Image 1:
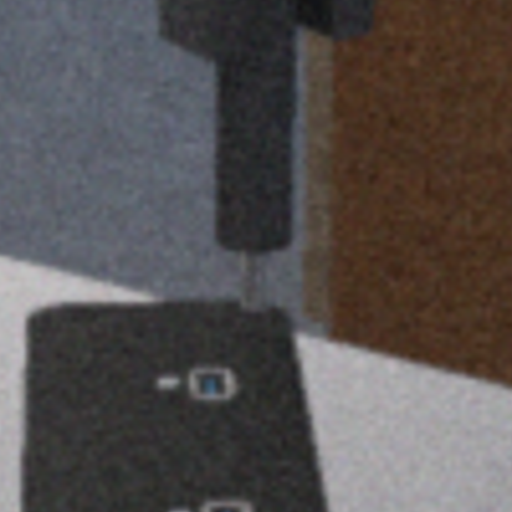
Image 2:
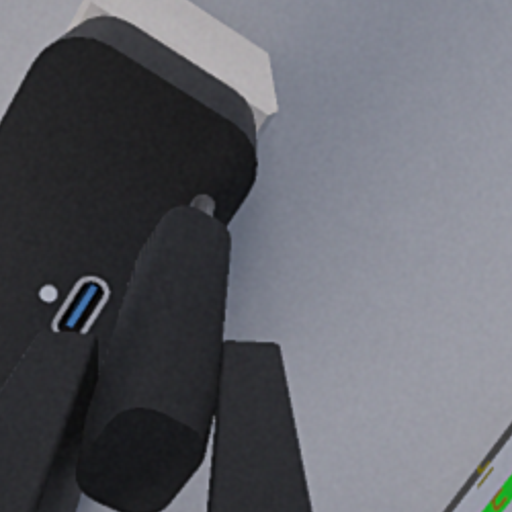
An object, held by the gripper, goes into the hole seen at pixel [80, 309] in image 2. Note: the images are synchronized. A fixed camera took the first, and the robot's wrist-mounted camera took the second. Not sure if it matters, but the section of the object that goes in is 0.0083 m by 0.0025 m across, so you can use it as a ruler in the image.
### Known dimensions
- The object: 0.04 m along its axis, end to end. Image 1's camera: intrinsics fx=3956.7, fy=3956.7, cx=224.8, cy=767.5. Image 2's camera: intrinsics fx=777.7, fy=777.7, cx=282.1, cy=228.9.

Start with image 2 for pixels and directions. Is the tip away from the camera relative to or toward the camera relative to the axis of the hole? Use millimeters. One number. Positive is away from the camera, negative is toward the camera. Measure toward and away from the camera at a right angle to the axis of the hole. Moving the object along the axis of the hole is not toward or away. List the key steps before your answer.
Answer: Image 2: tip at (190, 222), hole at (80, 309)
Image 1: tip at (252, 301), hole at (211, 384)
Let g be the gap along the axis, d the offset away from image 2's camera, and s the offset to the right in image 2
s ≈ 9.4 mm
In image 2 it looks -13.5 mm out along the axis: 0.51 g + 0.86 d - 0.08 s = -13.5
In image 1 it looks 8.6 mm out along the axis: 0.96 g - 0.28 d + 0.08 s = 8.6
Solving: g = 3.3 mm, d = -16.8 mm
=> -16.8
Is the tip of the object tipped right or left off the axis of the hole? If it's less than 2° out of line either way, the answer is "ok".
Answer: ok
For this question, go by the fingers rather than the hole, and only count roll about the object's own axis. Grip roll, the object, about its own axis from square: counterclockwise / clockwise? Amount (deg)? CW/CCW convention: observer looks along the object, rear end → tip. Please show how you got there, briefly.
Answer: Across its tip, its midline runs from (180, 217) to (199, 228)
Square in the fingers, that would run from (179, 222) to (201, 223)
So it's rolled about 30° clockwise
=> clockwise, 30°
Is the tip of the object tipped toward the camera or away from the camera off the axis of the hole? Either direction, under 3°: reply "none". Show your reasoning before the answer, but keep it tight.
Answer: If it were straight, the object would be seen about 22° from end-on
It's seen about 26° from end-on
Its rear end leans 26 - 22 = 4° away from the camera, so its tip points toward the camera
=> toward
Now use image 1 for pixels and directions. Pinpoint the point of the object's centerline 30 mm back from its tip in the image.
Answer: (256, 20)
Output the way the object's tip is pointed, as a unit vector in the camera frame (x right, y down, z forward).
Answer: [-0.01, 0.90, 0.44]
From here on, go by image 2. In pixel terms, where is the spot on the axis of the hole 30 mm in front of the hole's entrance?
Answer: (15, 469)
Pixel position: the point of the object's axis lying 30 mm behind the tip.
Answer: (157, 379)
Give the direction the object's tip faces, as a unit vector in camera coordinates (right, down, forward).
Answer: [-0.02, -0.43, 0.90]
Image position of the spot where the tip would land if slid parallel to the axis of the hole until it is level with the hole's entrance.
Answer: (191, 212)
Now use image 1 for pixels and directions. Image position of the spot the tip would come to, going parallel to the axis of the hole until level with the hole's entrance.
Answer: (252, 331)
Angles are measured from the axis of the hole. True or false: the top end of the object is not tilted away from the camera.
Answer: True
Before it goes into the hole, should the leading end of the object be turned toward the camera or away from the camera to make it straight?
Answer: toward
